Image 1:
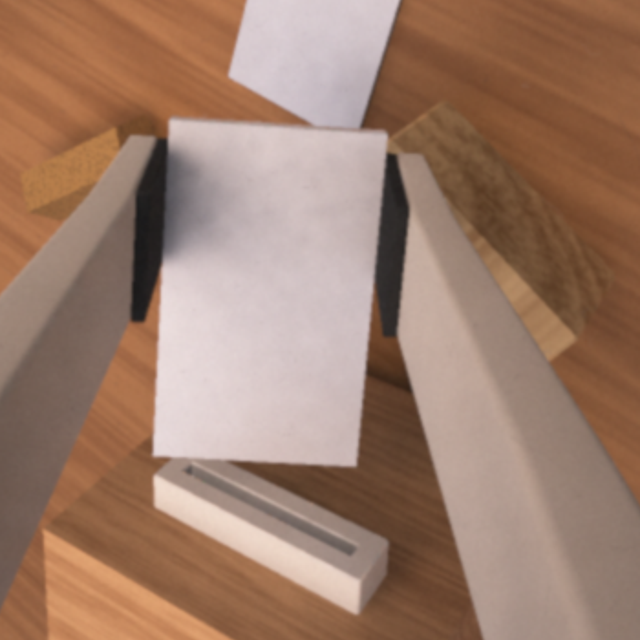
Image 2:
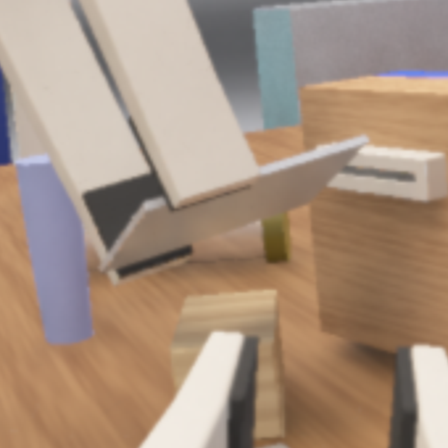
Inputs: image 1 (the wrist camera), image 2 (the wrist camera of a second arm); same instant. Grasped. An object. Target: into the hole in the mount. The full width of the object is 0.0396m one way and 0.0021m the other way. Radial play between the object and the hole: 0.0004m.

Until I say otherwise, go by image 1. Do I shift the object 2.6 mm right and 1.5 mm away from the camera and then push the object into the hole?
No. Swing the object's tail end 2.6° left and 4.2° toward the camera, pivoting on its tip. Twist it 32.1° clockwise, as seen from its tail end. Then make that move, and slide it straight in.
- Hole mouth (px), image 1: (267, 506)
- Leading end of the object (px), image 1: (255, 458)
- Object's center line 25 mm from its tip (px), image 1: (263, 342)
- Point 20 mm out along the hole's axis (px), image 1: (269, 422)
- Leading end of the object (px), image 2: (335, 171)
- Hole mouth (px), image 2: (368, 173)
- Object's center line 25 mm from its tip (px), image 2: (263, 194)
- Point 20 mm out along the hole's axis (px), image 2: (312, 185)
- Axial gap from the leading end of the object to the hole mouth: 12.8 mm
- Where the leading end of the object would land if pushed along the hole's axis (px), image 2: (370, 164)
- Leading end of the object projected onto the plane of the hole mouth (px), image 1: (254, 512)
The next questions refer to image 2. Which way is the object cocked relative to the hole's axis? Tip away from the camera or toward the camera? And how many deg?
0.9° toward
